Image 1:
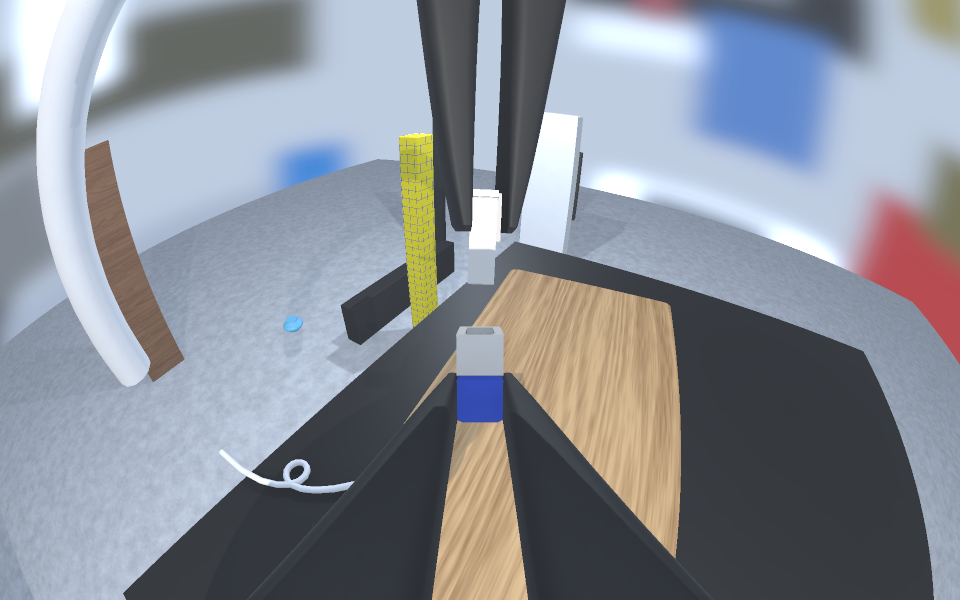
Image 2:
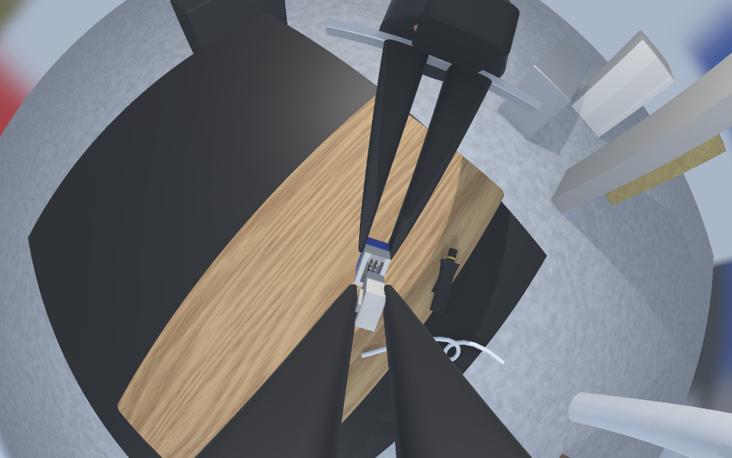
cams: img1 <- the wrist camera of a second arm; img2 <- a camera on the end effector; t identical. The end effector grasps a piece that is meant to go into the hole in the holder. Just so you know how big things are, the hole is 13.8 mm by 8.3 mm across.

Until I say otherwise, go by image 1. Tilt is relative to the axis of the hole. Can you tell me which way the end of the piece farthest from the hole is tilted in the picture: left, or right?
Right
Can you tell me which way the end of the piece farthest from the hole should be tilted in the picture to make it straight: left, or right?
Left
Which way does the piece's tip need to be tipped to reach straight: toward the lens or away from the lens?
Toward the lens, by 7°.
